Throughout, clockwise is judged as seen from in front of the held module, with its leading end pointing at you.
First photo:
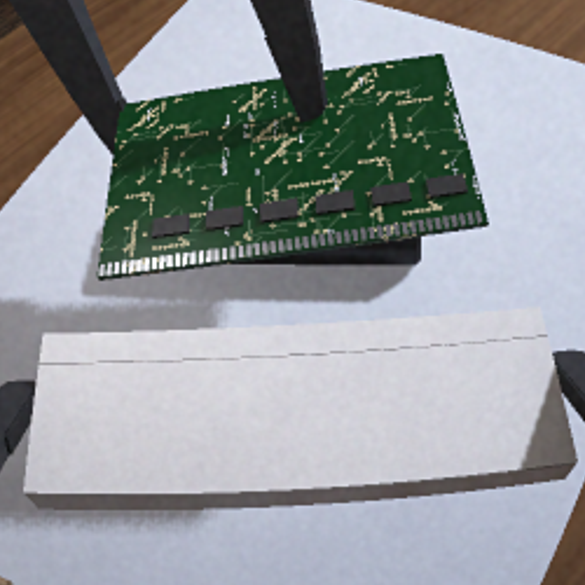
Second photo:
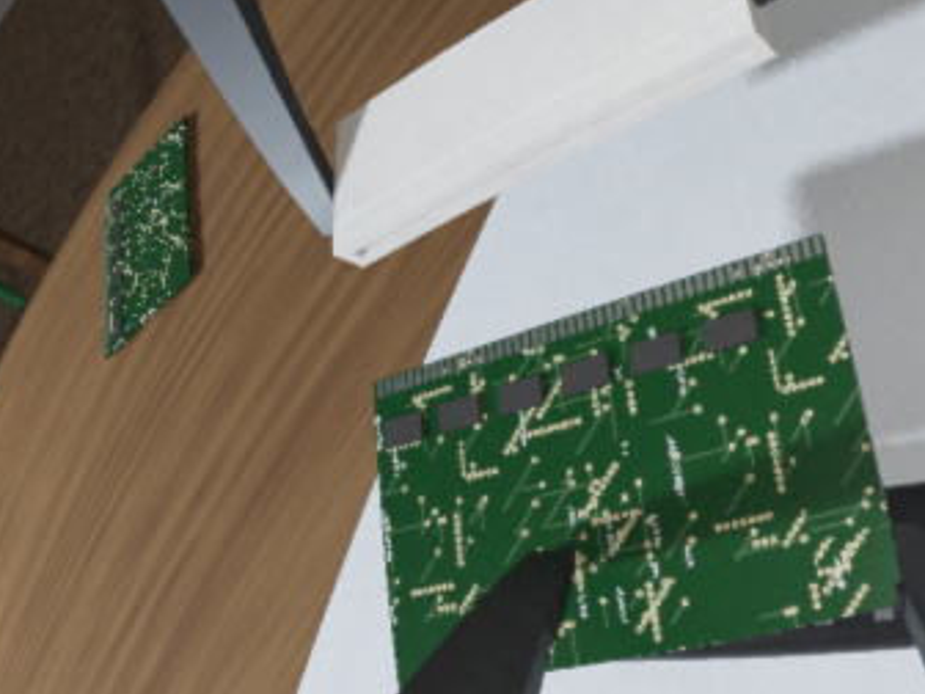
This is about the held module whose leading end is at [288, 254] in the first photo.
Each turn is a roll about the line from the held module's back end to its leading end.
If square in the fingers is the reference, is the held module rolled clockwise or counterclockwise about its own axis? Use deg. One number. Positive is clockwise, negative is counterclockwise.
20
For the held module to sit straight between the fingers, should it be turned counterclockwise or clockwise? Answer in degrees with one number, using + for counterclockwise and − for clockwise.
20
